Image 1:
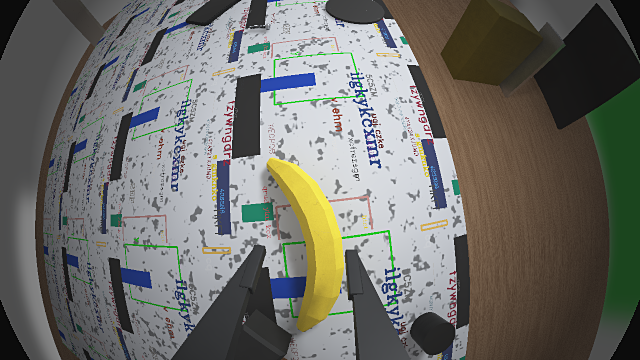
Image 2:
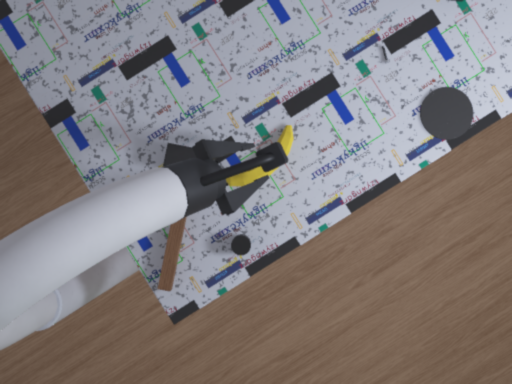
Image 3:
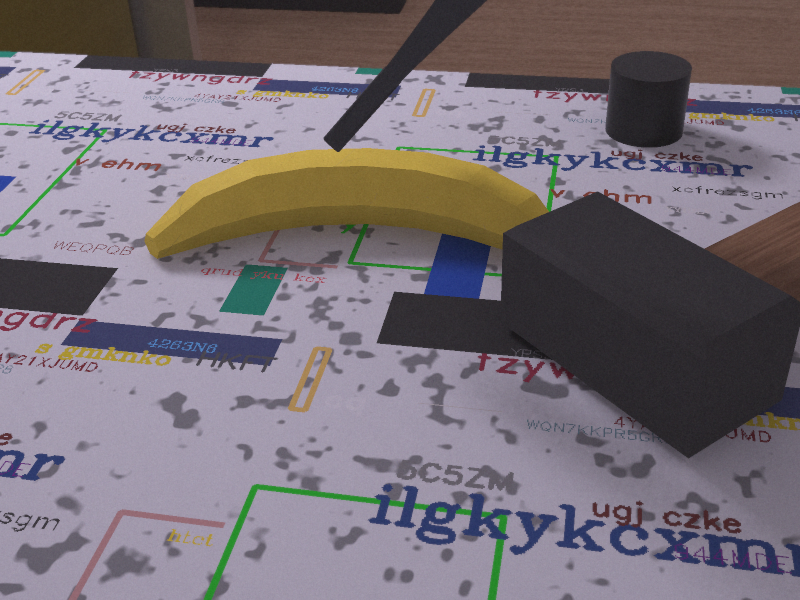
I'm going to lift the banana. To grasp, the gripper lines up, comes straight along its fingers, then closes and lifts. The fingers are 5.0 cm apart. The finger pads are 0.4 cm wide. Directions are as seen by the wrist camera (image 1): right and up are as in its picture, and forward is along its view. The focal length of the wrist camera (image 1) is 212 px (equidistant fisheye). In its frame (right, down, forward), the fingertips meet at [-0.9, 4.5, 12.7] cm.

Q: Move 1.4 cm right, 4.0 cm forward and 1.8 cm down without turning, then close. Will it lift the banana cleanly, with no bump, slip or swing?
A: Yes.

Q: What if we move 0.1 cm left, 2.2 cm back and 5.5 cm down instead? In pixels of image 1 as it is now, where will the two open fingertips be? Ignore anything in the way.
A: [263, 336] and [342, 341]

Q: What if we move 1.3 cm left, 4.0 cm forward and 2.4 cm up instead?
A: [261, 204] and [323, 207]

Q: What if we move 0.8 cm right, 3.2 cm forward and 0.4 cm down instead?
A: [285, 241] and [350, 243]

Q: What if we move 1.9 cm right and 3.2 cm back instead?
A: [287, 271] and [389, 271]

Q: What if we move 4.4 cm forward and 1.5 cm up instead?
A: [278, 214] and [339, 217]

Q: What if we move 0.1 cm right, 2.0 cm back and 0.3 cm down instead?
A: [259, 264] and [350, 269]

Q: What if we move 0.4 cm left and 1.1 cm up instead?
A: [258, 232] and [338, 236]
